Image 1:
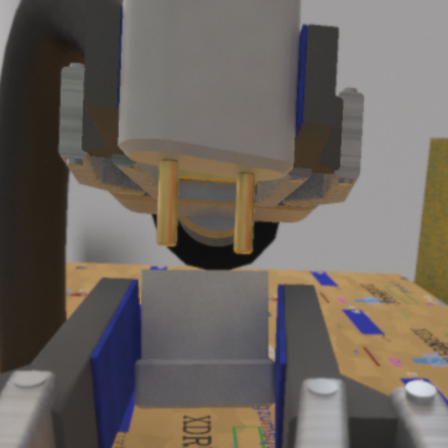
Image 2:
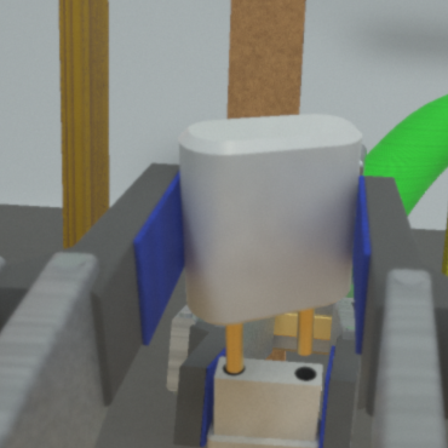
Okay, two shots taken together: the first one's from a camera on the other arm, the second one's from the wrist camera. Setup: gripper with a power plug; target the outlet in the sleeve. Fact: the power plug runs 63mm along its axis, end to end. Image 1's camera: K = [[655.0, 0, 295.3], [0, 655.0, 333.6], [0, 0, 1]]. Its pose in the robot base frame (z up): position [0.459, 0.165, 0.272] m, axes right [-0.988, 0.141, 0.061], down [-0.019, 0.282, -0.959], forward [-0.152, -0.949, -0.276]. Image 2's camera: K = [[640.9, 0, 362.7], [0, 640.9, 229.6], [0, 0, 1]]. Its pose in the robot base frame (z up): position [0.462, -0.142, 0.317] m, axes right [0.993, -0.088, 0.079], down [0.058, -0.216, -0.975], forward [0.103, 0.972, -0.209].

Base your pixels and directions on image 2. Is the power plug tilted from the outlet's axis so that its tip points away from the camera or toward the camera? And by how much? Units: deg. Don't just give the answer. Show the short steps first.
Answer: Tip at (270, 360)
50 mm back along its center line: (273, 180)
If it were straight, that would be at (282, 183)
The difference has a component of 2.4 px away from the camera
At about 1.75 px/mm, that's 2.4 / 1.75 = 1.4 mm
Its tail end leans asin(1.4 / 50) = 2° that way, so its tip points toward the camera
Final answer: toward, 2°
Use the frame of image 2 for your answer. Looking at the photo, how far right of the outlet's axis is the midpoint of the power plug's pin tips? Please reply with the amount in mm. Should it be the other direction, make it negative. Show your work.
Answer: Tip at (270, 360), outlet at (270, 371)
Gap along the axis ≈ 5.2 mm
Pushed straight in, it lands at (269, 375)
Its miss has a component of 0.1 px left
Scale that way ≈ 3.81 px/mm
Offset = 0.1 / 3.81 = 0.0 mm
Final answer: 0.0
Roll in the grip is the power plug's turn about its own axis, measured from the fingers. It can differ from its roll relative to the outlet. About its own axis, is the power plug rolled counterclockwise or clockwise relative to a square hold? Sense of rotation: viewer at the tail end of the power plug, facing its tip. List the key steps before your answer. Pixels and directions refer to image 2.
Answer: Across its tip, its midline runs from (226, 370) to (311, 350)
Square in the fingers, that would run from (225, 358) to (315, 362)
So it's rolled about 25° counterclockwise
Final answer: counterclockwise
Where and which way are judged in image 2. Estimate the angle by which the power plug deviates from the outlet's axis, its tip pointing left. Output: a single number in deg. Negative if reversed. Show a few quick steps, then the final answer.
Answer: Tip at (270, 360)
50 mm back along its center line: (273, 180)
If it were straight, that would be at (282, 183)
The difference has a component of 9.3 px left
At about 4.48 px/mm, that's 9.3 / 4.48 = 2.1 mm
Its tail end leans asin(2.1 / 50) = 2° that way, so its tip points right
Final answer: -2
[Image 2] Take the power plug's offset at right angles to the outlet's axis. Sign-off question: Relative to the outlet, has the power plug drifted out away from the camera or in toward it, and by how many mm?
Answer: In toward the camera, 1.9 mm
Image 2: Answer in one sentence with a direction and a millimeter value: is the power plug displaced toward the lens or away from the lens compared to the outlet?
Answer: It is displaced 1.9 mm toward the lens.
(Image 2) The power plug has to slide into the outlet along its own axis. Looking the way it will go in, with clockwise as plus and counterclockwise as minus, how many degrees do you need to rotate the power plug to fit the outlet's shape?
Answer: +25°
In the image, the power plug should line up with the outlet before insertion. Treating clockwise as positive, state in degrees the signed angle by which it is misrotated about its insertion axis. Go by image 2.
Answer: -25°
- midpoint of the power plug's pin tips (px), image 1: (205, 249)
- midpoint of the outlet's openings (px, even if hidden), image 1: (206, 271)
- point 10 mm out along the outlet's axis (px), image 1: (206, 227)
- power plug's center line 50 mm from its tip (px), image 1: (215, 26)
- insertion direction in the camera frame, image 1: [0.00, 1.00, 0.03]
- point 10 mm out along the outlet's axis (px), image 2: (272, 340)
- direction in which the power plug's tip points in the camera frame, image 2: [-0.07, 0.90, 0.43]
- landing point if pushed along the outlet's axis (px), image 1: (205, 272)
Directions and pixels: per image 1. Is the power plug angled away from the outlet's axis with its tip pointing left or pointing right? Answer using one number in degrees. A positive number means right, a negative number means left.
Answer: -2
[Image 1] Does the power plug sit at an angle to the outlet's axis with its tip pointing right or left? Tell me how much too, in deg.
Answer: left, 2°
